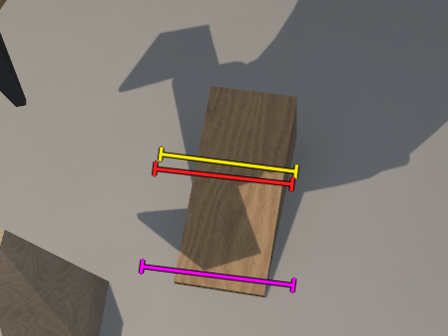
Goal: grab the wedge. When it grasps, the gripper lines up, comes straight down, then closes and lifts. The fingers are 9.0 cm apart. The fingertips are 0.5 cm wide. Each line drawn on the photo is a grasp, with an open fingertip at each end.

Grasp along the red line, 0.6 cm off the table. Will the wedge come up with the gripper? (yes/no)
yes
